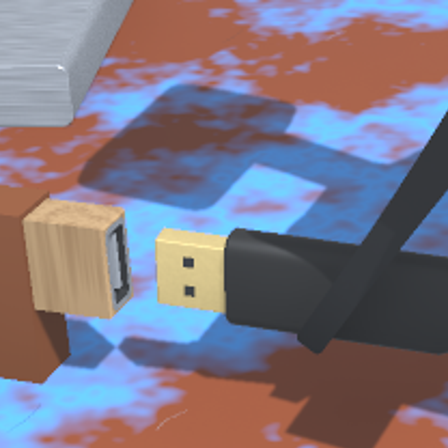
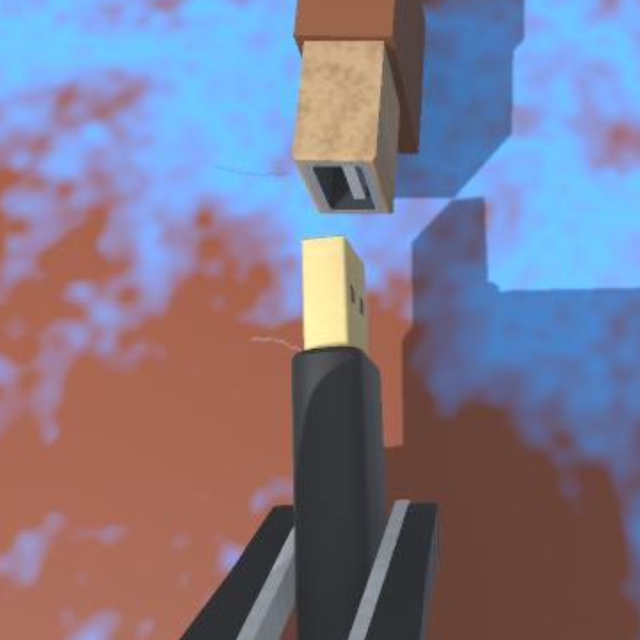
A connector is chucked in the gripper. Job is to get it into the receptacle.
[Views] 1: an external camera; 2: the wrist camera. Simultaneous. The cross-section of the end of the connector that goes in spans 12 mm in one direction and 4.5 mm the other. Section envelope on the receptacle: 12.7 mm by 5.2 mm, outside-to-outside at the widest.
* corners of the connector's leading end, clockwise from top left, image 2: (300, 238), (344, 233), (364, 263), (324, 268)
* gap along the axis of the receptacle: 7.8 mm
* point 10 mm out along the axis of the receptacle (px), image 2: (338, 273)
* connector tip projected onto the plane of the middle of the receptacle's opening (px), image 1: (117, 260)
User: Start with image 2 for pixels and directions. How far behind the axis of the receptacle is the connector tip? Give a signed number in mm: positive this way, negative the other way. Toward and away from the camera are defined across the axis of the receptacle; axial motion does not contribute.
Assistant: -0.8
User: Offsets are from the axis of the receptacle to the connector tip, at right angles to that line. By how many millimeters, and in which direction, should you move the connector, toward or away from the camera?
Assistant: 0.8 mm away from the camera
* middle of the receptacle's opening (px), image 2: (345, 188)
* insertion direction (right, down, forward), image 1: [-0.94, -0.15, 0.30]
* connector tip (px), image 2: (334, 251)
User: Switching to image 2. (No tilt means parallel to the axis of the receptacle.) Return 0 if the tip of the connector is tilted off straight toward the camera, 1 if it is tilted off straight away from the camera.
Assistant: 0
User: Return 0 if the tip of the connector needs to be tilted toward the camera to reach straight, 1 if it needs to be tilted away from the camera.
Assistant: 1
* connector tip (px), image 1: (160, 265)
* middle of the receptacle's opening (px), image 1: (118, 264)
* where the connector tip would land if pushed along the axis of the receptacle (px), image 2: (339, 185)
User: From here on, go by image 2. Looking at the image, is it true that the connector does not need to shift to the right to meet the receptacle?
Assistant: No
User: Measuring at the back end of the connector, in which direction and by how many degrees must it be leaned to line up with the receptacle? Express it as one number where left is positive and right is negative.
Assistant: +6.3°
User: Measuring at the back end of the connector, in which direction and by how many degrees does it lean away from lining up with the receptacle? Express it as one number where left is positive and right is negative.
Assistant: -6.3°
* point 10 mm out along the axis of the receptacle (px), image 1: (174, 271)
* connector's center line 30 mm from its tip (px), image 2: (343, 542)
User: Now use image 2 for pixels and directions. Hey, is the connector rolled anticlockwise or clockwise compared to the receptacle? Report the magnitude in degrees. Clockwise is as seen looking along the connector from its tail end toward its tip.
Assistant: anticlockwise, 2.3°
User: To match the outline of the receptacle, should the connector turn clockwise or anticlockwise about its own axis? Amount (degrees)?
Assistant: clockwise, 2.3°
